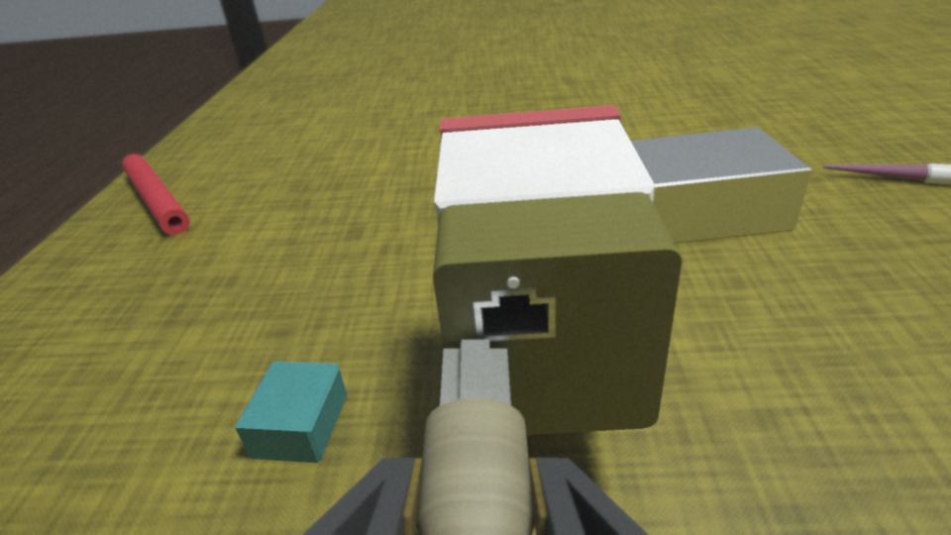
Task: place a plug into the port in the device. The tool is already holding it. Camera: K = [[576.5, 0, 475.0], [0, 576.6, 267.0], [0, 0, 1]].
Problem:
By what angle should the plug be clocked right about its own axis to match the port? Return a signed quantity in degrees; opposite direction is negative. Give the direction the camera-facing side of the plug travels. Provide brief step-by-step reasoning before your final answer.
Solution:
Across its tip, its midline runs from [444, 360] to [506, 360]
Matched to the port, that would run from [444, 362] to [506, 358]
So it's rolled about 5° right
Answer: -5
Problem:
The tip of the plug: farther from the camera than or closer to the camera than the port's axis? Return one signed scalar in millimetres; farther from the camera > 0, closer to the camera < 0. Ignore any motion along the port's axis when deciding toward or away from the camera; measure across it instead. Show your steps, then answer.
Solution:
Tip at [475, 360], port at [515, 320]
Gap along the axis ≈ 1.4 mm
Pushed straight in, it lands at [475, 355]
Its miss has a component of 33.6 px farther from the camera
Scale that way ≈ 4.05 px/mm
Offset = 33.6 / 4.05 = 8.3 mm
Answer: 8.3
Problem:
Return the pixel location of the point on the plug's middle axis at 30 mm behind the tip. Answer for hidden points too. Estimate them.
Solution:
[475, 508]
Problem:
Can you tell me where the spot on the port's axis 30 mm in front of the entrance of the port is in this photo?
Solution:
[527, 462]
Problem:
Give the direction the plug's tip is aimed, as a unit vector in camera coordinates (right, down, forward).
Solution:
[0.00, -0.58, 0.82]
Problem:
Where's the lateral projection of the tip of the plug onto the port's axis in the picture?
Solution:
[515, 325]
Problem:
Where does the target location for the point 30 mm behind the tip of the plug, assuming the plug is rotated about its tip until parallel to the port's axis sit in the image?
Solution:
[475, 507]
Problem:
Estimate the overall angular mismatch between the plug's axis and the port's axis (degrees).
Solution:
0 deg
